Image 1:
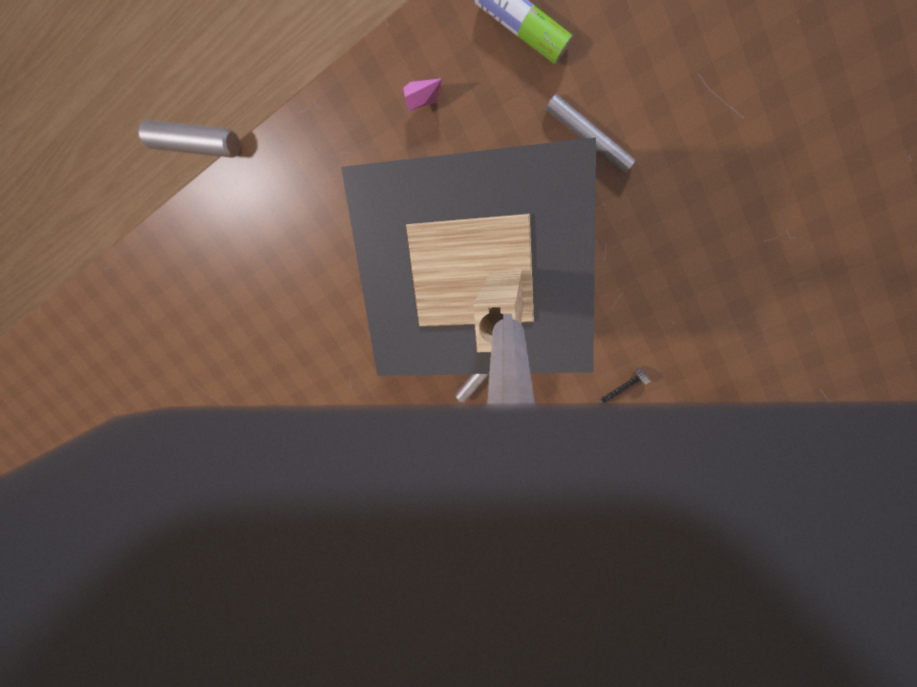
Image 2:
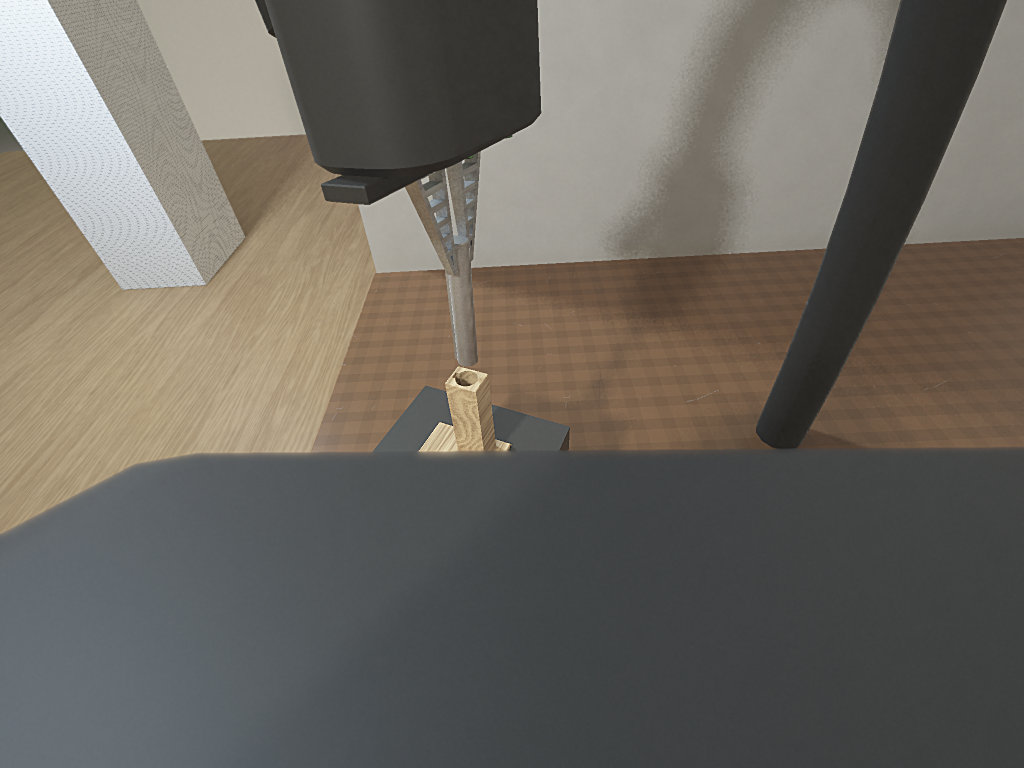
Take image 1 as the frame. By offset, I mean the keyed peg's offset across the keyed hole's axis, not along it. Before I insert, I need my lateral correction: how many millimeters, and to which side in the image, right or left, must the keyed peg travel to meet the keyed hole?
4.9 mm, left
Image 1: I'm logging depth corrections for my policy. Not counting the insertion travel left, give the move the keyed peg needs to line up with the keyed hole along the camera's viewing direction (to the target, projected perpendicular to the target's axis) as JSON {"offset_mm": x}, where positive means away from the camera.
{"offset_mm": 2.3}
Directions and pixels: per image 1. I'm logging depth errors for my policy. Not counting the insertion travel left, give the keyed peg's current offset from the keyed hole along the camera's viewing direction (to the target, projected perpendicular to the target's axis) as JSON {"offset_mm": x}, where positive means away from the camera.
{"offset_mm": -2.3}
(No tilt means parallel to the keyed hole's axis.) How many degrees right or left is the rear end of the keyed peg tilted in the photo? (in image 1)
4° right.
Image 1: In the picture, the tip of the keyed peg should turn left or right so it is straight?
right
